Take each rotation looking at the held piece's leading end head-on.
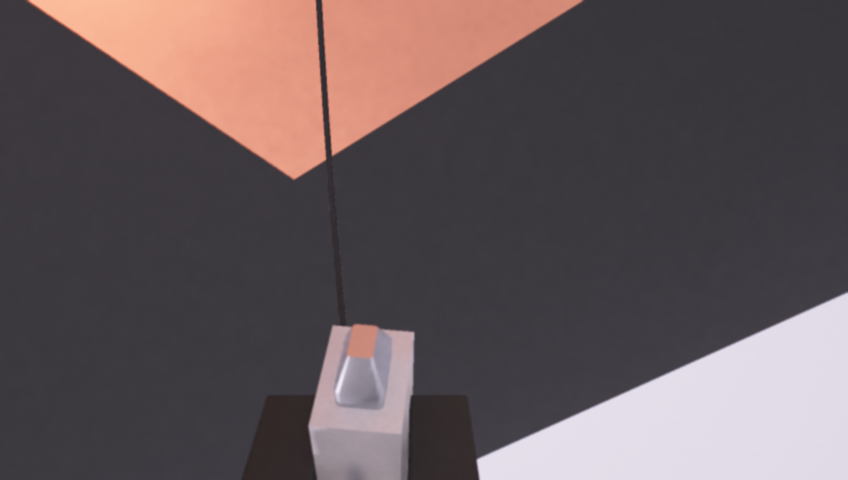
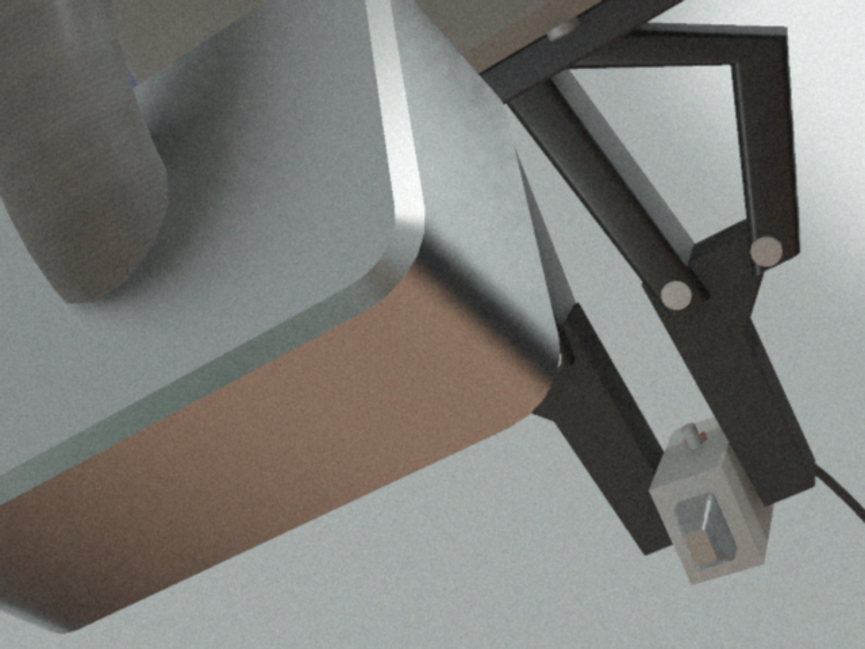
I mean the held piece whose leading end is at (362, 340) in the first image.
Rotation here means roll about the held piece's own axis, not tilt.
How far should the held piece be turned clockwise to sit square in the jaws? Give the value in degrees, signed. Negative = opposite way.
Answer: -5
